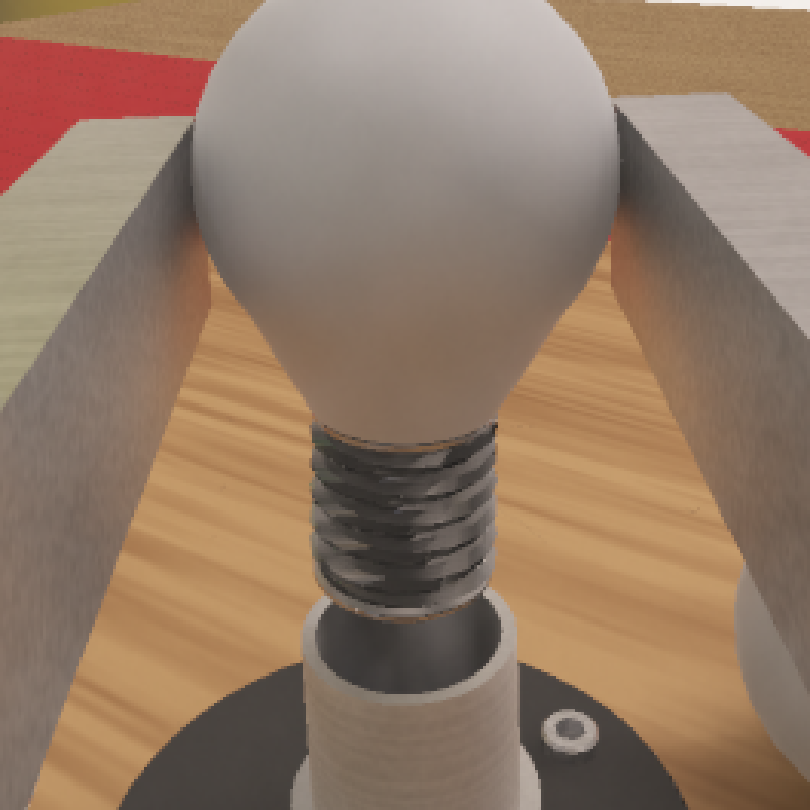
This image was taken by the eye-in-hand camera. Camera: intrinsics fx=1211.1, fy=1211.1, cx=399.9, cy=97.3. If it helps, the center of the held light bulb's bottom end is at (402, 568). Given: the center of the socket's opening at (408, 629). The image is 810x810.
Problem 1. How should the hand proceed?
Tilt the held light bulb's tail end 2.7° to the left, pivoting on its leading end. Move the held light bulb 3.7 mm away from the viewer. Then guide it straight in.

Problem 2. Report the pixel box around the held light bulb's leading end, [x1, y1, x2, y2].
[318, 520, 487, 622]

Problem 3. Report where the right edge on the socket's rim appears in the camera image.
(501, 624)

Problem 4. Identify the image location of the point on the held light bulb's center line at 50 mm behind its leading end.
(406, 23)

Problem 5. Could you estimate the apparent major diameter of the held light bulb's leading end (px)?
169 px

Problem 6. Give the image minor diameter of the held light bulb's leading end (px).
102 px

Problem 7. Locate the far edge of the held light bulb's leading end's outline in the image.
(400, 520)

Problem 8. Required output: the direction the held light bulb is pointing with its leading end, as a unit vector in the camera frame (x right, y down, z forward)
[-0.01, 0.97, 0.22]

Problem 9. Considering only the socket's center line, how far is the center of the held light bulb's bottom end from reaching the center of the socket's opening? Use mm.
9.0 mm

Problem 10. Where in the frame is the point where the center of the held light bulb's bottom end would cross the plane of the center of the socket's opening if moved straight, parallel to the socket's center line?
(407, 655)
